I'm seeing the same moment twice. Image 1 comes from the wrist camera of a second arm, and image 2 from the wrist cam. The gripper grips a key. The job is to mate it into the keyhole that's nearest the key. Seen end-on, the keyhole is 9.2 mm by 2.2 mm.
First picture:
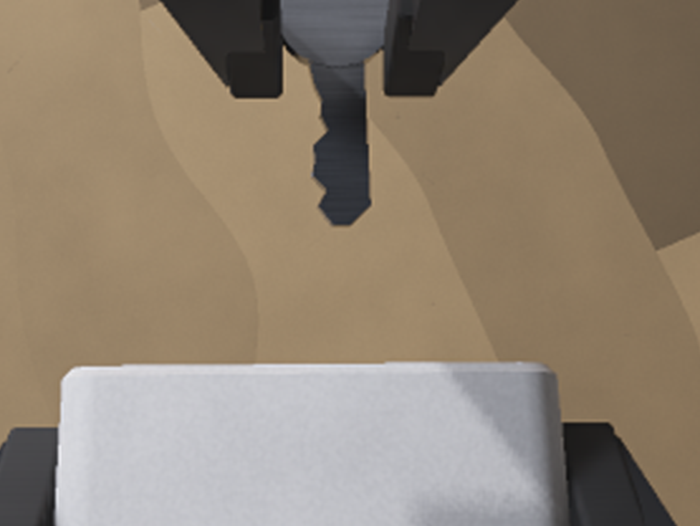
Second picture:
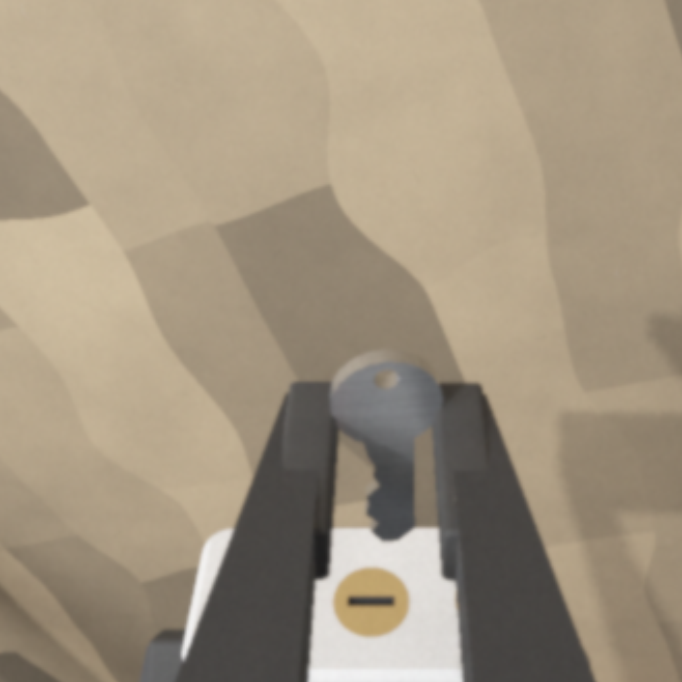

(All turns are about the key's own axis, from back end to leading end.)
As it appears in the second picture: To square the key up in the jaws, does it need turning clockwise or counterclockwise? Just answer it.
clockwise
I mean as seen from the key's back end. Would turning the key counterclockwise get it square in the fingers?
no
